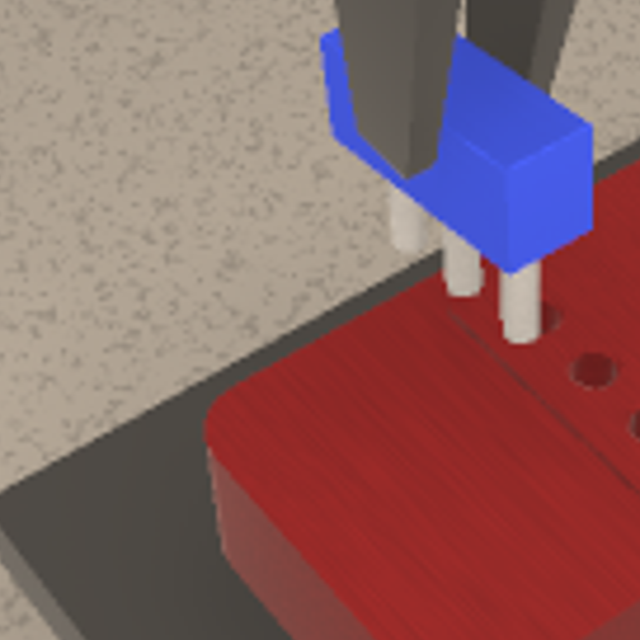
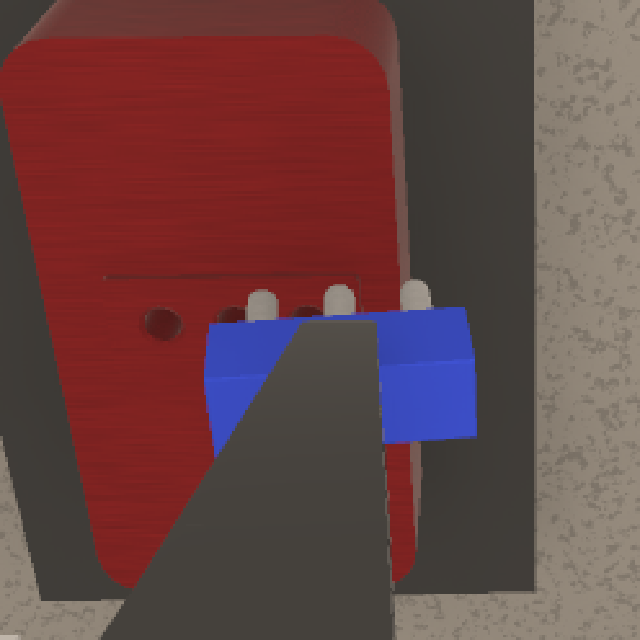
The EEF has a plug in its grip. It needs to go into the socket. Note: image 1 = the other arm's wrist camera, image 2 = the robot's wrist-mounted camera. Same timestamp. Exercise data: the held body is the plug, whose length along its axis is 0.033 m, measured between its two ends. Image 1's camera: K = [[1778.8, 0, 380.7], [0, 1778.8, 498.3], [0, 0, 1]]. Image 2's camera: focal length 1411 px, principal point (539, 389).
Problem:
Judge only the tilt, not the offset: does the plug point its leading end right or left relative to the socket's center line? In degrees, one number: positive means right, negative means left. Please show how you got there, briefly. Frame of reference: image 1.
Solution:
Leading end at (464, 285)
30 mm back along its center line: (452, 98)
If it were straight, that would be at (469, 112)
The difference has a component of 18.8 px left
At about 8.25 px/mm, that's 18.8 / 8.25 = 2.3 mm
Its rear end leans asin(2.3 / 30) = 4° that way, so its leading end points right
Final answer: 4
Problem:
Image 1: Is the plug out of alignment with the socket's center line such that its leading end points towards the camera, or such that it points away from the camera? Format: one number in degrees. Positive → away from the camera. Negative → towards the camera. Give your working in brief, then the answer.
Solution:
If it were straight, the plug would be seen about 44° from end-on
It's seen about 49° from end-on
Its rear end leans 49 - 44 = 5° away from the camera, so its leading end points towards the camera
Final answer: -5
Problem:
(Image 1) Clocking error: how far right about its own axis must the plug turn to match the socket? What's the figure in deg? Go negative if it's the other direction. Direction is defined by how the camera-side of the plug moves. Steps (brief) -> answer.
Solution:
Across its leading end, its midline runs from (451, 292) to (476, 277)
Matched to the socket, that would run from (451, 292) to (476, 277)
So it's rolled about 0°
Final answer: 0
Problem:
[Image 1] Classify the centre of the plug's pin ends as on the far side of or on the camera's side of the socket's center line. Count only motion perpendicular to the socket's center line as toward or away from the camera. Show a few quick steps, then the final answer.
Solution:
Image 1: leading end at (464, 285), socket at (594, 366)
Image 2: leading end at (339, 297), socket at (235, 325)
Let g be the gap along the axis, d the offset away from image 1's camera, and s the offset to the right in image 1
s ≈ -18.0 mm
In image 1 it looks 8.9 mm out along the axis: 0.66 g + 0.75 d + 0.04 s = 8.9
In image 2 it looks 14.2 mm across the axis (right is positive): 0.93 d - 0.37 s = 14.2
Solving: g = 5.4 mm, d = 8.1 mm
Final answer: far side
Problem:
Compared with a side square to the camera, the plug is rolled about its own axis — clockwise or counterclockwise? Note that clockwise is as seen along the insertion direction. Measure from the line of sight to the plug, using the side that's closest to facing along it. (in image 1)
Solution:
counterclockwise
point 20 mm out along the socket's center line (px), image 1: (606, 260)
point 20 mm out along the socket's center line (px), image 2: (215, 390)
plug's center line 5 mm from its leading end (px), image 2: (339, 313)
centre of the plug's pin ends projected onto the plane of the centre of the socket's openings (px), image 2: (342, 281)
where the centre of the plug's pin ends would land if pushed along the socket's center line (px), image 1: (463, 312)
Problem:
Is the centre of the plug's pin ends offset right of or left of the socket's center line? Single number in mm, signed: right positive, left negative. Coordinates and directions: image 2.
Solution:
15.0
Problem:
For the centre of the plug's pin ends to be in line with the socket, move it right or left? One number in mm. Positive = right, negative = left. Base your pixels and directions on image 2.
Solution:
-15.0
